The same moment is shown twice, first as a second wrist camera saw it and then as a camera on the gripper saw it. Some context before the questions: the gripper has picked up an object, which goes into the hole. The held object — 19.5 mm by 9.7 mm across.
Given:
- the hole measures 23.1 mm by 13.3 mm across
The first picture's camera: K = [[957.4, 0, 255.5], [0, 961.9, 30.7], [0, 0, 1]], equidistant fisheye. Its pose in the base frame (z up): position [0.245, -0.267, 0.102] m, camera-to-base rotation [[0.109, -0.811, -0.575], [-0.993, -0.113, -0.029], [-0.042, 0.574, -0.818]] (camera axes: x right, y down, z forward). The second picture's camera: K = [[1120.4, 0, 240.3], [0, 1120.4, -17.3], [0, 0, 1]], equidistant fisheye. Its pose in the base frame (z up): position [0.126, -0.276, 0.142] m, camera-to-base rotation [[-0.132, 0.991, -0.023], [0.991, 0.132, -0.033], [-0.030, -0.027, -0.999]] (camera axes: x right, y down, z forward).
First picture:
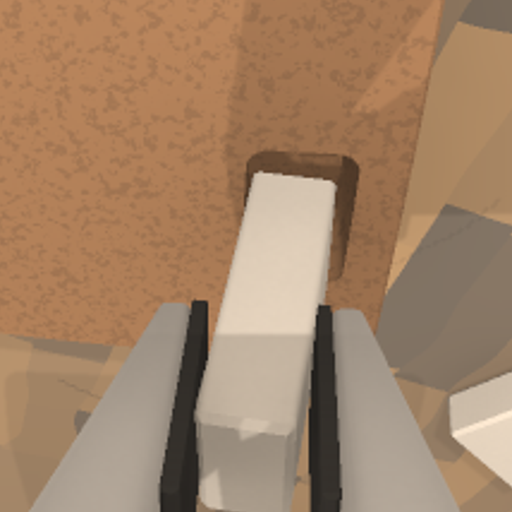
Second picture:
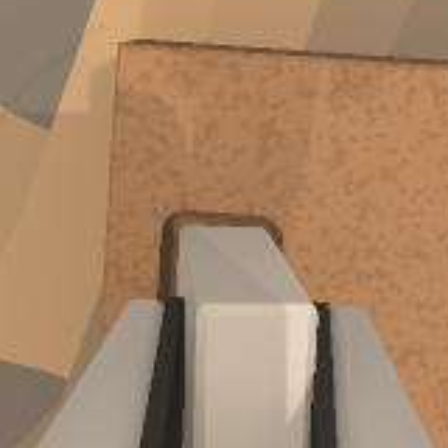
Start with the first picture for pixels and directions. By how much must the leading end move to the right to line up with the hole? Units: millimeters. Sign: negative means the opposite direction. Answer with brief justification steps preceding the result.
Leading end at [292, 229], hole at [297, 222]
Gap along the axis ≈ 0.7 mm
Pushed straight in, it lands at [292, 224]
Its miss has a component of 4.5 px to the left
Scale that way ≈ 8.14 px/mm
Offset = 4.5 / 8.14 = 0.6 mm
=> 0.6

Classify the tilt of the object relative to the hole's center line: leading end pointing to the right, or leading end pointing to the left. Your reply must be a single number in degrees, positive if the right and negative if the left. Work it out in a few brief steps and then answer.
Leading end at [292, 229]
30 mm back along its center line: [251, 438]
If it were straight, that would be at [288, 441]
The difference has a component of 37.0 px to the left
At about 9.86 px/mm, that's 37.0 / 9.86 = 3.8 mm
Its tail end leans asin(3.8 / 30) = 7° that way, so its leading end points to the right
=> 7

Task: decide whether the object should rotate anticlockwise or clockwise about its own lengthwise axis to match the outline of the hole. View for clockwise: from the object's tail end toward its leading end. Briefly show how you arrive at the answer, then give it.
Across its leading end, its midline runs from [260, 224] to [325, 232]
Matched to the hole, that would run from [260, 224] to [325, 233]
So it's rolled about 2° anticlockwise
=> Clockwise

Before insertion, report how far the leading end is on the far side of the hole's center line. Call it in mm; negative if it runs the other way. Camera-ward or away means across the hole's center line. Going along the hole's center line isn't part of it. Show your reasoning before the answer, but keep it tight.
The first picture: leading end at [292, 229], hole at [297, 222]
The second picture: leading end at [220, 311], hole at [216, 314]
Let g be the gap along the axis, d the offset away from the first picture's camera, and s the offset to the right in the first picture
s ≈ -0.6 mm
In the first picture it looks 0.9 mm out along the axis: 0.72 g + 0.69 d = 0.9
In the second picture it looks -0.4 mm out along the axis: 0.27 g - 0.95 d + 0.17 s = -0.4
Solving: g = 0.7 mm, d = 0.5 mm
=> 0.5

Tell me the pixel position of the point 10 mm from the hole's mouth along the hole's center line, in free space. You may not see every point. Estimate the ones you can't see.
[296, 284]

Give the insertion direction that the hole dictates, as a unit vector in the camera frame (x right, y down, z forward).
[0.04, -0.57, 0.82]

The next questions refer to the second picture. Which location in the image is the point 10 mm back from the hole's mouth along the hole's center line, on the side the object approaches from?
[211, 339]

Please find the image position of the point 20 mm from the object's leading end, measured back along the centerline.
[237, 367]

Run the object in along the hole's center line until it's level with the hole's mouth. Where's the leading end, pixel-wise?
[221, 309]
